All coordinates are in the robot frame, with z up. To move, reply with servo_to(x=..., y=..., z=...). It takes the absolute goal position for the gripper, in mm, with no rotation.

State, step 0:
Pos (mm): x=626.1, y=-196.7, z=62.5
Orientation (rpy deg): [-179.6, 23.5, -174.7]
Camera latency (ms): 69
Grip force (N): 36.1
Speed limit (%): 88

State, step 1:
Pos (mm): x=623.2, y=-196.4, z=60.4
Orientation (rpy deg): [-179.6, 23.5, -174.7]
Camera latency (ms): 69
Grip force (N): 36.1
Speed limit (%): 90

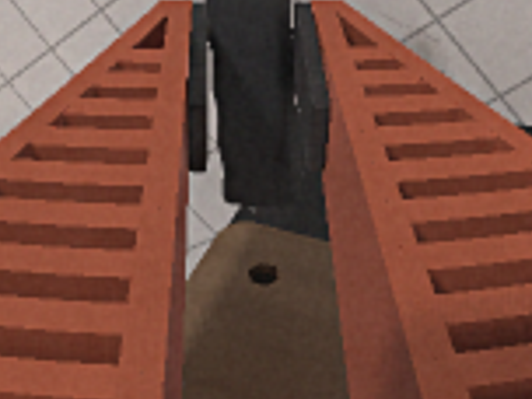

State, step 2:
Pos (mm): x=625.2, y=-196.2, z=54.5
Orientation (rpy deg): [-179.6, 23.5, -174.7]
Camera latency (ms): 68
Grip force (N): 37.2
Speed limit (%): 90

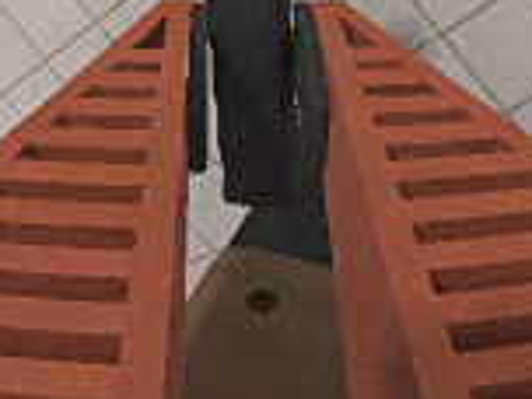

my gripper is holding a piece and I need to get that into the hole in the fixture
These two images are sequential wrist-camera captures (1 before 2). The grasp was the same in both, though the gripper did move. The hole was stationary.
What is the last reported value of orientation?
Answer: [-179.6, 23.5, -174.7]
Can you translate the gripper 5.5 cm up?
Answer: servo_to(x=625.2, y=-196.2, z=109.5)
